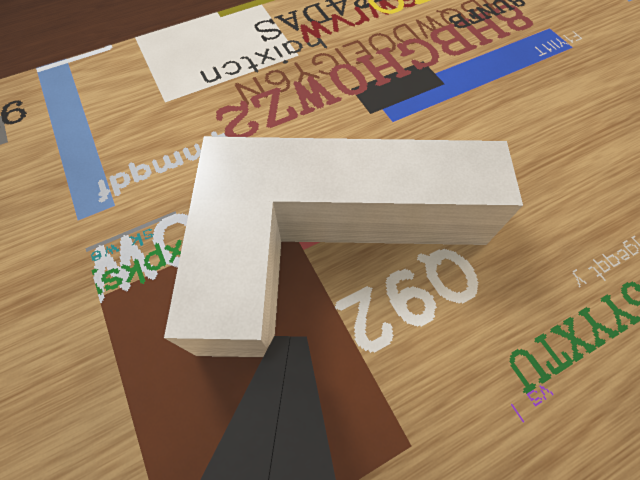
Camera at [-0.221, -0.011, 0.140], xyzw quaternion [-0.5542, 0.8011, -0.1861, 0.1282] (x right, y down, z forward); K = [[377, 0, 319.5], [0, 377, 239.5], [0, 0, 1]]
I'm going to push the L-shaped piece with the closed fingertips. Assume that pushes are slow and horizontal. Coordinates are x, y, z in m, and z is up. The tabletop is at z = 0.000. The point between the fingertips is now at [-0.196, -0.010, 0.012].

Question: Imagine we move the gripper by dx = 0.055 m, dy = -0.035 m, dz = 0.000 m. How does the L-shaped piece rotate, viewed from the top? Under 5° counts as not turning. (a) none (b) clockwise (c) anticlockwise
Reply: a

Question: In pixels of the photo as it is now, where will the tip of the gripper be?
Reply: [329, 186]

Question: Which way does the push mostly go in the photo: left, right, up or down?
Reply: up

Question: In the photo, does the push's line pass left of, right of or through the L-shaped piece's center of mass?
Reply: Through it

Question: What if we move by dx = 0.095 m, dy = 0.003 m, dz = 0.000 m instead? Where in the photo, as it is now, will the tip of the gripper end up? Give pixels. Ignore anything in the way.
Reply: [214, 141]
